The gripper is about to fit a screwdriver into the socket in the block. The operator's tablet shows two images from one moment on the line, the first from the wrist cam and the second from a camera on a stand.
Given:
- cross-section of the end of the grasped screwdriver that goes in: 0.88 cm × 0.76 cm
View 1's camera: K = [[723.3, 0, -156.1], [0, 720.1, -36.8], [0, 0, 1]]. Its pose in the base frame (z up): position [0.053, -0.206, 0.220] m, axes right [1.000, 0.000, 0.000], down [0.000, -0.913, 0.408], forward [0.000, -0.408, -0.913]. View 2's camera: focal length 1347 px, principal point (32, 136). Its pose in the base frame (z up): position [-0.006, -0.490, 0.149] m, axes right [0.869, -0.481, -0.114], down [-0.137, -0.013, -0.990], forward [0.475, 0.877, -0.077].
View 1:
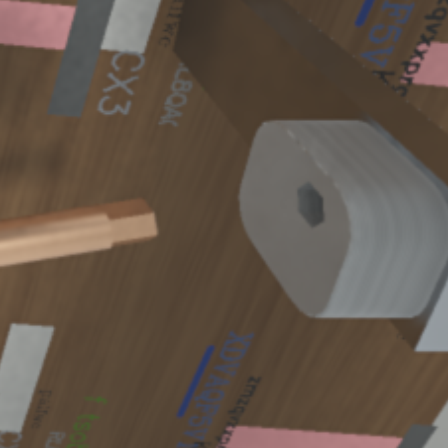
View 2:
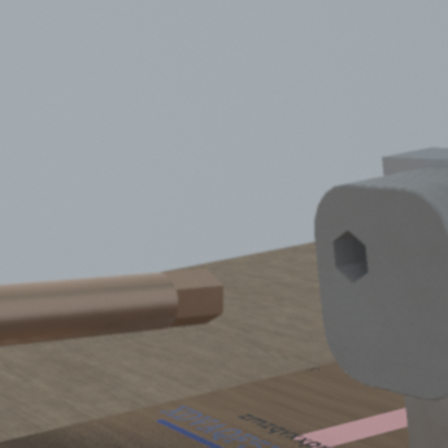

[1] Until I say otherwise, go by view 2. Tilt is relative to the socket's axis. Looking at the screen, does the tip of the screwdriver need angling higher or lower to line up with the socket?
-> Higher
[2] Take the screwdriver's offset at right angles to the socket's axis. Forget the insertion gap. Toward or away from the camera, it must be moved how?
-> Away from the camera
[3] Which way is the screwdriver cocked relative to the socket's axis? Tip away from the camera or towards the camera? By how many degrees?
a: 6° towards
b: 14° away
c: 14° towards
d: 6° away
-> d
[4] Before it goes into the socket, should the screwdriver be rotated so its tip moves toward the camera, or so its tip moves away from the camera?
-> It should be rotated so its tip moves toward the camera.
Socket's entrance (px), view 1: (310, 204)
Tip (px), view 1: (148, 218)
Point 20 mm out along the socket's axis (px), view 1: (213, 204)
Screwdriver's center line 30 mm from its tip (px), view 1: (9, 241)
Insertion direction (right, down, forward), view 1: [1.00, 0.00, 0.00]
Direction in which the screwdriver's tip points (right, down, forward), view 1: [0.99, -0.12, 0.09]
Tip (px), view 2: (209, 296)
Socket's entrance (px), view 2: (350, 256)
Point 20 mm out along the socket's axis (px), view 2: (258, 278)
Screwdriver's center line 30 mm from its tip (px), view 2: (52, 310)
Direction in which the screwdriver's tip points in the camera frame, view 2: [0.84, -0.01, 0.55]
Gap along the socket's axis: 33 mm
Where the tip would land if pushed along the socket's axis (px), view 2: (365, 258)
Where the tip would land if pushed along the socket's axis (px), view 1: (305, 218)
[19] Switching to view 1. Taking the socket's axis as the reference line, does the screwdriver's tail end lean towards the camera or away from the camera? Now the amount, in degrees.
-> Towards, 3°
